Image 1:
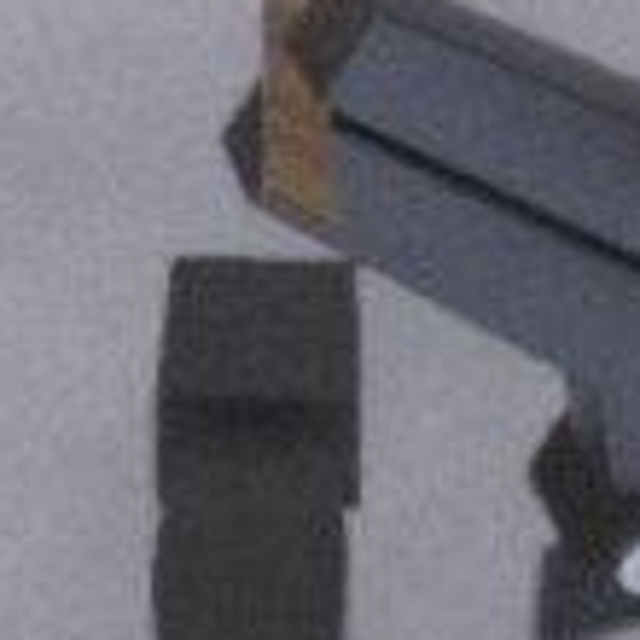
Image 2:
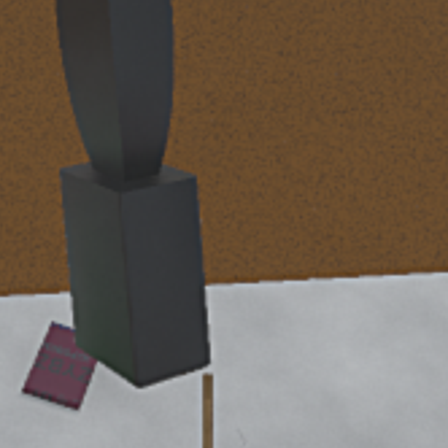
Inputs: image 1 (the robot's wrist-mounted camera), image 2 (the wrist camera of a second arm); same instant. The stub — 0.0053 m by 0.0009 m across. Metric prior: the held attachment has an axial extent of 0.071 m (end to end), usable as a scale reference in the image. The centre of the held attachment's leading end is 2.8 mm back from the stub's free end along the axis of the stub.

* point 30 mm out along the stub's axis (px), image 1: (316, 458)
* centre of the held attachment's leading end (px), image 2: (141, 356)
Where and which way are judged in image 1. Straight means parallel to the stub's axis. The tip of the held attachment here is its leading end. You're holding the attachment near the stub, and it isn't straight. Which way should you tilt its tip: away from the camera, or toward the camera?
away
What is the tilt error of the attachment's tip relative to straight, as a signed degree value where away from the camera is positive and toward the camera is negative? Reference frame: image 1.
-3.8°
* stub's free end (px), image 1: (302, 212)
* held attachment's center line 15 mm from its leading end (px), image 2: (126, 182)
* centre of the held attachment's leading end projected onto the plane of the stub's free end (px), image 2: (141, 388)
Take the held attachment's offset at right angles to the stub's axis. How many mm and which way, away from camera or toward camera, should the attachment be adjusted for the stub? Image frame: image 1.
5 mm toward the camera.
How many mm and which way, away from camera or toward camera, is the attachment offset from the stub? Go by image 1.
5 mm away from the camera.
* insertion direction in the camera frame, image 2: [0.00, 0.99, 0.12]
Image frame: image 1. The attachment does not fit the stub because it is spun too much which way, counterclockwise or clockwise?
counterclockwise
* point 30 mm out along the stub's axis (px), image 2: (208, 33)
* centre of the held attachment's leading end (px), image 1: (264, 306)
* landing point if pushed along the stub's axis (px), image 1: (264, 286)
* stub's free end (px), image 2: (207, 385)
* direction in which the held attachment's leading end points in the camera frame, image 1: [0.08, -0.30, 0.95]
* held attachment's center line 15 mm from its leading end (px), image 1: (258, 444)
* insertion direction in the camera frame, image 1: [0.05, -0.24, 0.97]
